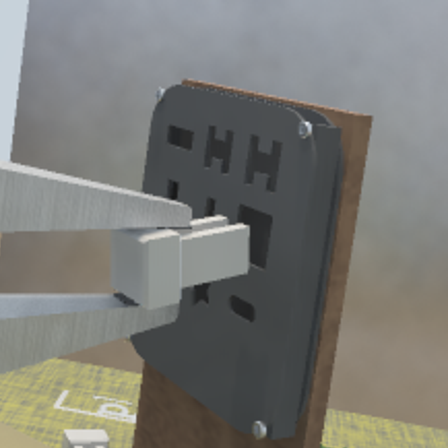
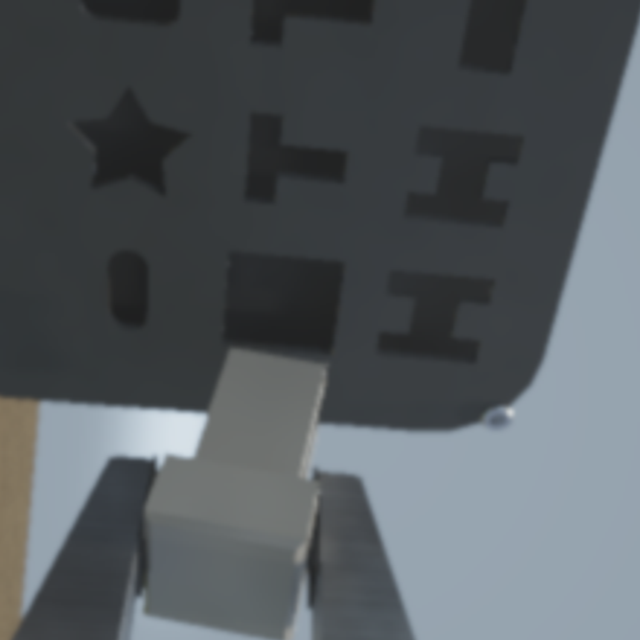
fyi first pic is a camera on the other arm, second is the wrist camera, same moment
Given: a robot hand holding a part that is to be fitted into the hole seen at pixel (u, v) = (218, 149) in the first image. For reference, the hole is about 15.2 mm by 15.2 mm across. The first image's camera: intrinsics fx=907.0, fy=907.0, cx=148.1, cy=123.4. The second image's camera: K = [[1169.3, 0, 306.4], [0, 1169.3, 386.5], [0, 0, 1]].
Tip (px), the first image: (235, 243)
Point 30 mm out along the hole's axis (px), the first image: (144, 145)
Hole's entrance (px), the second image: (462, 178)
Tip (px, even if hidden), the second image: (275, 391)
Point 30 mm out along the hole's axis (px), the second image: (484, 291)
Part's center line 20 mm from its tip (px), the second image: (249, 479)
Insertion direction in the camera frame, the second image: [0.01, -0.62, 0.78]
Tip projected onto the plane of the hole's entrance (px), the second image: (277, 343)
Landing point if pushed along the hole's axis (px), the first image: (266, 243)
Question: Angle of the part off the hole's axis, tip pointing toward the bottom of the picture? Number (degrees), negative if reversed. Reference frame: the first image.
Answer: -8.9
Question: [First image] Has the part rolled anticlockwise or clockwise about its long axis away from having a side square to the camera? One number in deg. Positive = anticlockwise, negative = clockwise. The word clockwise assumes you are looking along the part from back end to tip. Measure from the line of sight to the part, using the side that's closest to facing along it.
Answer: -22.0
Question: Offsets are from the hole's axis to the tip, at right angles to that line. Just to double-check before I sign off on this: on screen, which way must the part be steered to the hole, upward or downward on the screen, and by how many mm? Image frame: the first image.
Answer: Upward, 30.6 mm
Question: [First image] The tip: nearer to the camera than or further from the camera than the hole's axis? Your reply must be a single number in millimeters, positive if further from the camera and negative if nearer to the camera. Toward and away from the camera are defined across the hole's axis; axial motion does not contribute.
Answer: -27.3
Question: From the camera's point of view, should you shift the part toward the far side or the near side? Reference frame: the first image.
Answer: The far side
